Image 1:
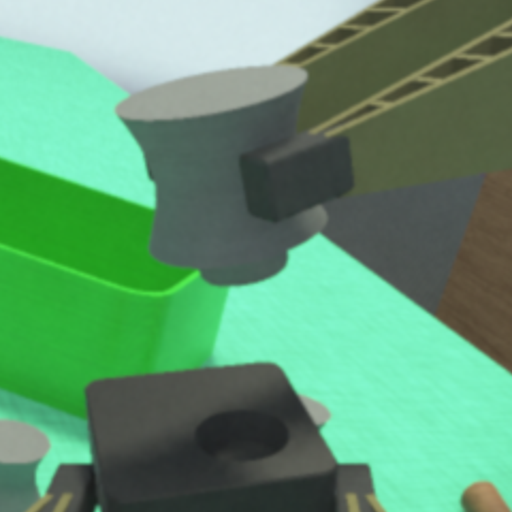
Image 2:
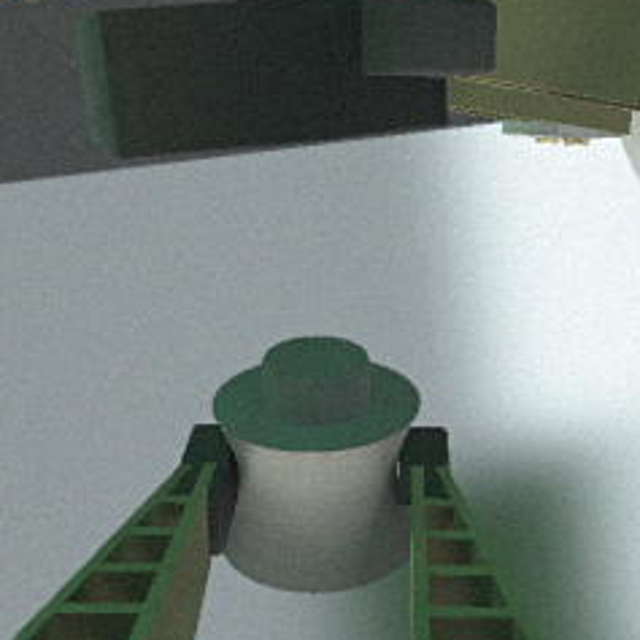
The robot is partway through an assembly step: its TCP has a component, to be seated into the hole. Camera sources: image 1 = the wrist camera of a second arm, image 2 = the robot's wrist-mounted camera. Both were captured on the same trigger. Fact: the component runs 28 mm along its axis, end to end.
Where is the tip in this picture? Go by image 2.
[315, 357]

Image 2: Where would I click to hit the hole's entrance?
[313, 132]

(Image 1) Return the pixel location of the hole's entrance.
[242, 434]

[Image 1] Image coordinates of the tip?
[244, 268]

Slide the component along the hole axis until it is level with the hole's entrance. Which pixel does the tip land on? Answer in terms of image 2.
[292, 135]

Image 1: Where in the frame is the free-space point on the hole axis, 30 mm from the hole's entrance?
[243, 269]

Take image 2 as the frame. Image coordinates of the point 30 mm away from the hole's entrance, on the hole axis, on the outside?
[336, 359]

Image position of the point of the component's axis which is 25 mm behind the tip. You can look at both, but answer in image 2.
[319, 517]

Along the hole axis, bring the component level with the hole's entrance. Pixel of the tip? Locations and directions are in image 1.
[243, 424]

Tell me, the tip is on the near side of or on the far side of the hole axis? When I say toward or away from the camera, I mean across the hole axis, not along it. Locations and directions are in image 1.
Far side

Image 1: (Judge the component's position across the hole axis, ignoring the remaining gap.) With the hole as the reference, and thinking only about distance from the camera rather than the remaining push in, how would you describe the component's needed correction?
Closer to the camera

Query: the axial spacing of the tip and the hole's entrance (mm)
29 mm

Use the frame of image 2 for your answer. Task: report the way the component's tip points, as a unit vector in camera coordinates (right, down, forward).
[0.01, -0.91, -0.42]

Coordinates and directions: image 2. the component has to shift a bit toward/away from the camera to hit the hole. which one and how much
away, 2 mm

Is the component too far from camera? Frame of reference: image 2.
No
